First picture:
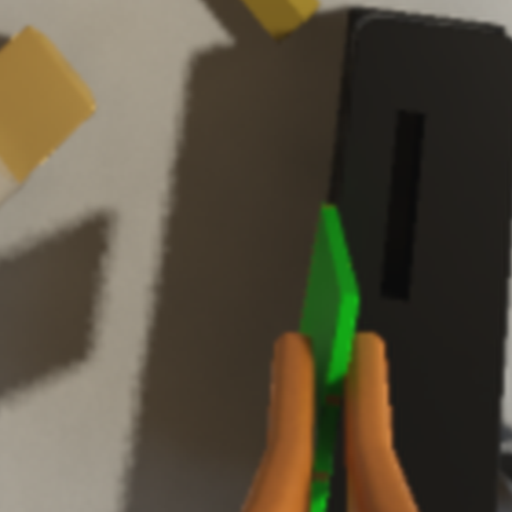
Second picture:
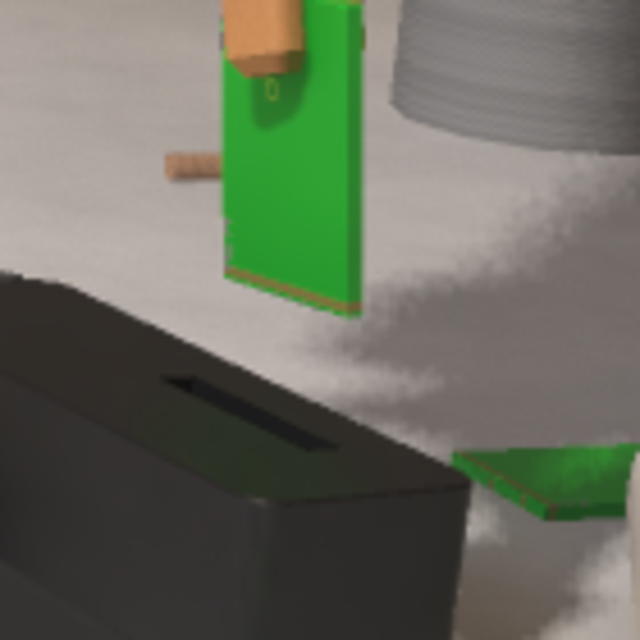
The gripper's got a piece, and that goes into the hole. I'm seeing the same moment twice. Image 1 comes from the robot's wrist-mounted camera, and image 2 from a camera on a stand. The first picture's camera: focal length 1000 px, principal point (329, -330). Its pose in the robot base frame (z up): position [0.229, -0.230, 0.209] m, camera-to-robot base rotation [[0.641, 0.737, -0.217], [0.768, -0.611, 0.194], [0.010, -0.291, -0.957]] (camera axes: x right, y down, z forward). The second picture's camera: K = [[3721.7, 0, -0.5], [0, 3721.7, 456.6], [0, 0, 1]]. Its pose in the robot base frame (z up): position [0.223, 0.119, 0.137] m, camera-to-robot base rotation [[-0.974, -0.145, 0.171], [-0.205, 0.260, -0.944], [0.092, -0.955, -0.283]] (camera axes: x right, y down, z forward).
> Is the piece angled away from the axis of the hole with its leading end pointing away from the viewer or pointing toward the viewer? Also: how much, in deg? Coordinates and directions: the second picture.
toward, 1 degree
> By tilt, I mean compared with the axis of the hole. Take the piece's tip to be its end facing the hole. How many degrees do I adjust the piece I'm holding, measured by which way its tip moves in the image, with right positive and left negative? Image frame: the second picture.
-7°
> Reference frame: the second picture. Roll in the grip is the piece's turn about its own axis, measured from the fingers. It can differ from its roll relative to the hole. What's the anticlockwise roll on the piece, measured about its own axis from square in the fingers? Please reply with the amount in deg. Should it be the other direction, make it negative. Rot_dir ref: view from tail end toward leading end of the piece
-11
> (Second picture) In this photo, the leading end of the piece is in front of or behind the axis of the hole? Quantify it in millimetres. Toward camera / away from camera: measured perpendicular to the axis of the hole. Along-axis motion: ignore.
behind, 16.9 mm
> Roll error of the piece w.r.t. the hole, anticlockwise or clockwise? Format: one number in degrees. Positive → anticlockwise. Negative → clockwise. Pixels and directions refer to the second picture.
-3
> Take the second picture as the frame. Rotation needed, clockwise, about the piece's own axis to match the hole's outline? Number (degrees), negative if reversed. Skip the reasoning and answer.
-3
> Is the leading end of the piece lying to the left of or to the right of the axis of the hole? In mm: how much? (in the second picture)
right, 3.0 mm
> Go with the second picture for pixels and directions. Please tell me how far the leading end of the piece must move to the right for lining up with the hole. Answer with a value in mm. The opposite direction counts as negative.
-3.0
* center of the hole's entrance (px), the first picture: (403, 203)
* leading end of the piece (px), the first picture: (312, 293)
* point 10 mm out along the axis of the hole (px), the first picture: (408, 218)
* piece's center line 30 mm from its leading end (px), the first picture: (329, 402)
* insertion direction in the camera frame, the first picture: [-0.01, 0.29, 0.96]
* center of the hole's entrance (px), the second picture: (248, 412)
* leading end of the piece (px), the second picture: (292, 297)
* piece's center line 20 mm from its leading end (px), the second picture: (291, 108)
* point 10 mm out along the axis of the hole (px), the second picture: (259, 316)
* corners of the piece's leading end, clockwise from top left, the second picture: (223, 279), (240, 277), (364, 317), (346, 319)
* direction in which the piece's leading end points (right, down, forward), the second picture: [0.03, 0.97, 0.25]
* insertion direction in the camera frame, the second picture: [-0.09, 0.95, 0.28]
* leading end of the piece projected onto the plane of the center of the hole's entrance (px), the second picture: (283, 373)
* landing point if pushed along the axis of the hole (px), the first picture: (312, 276)
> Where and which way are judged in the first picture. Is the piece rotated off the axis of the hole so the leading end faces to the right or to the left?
left
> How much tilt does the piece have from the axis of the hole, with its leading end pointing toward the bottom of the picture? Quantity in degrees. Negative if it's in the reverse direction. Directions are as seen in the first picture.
-6
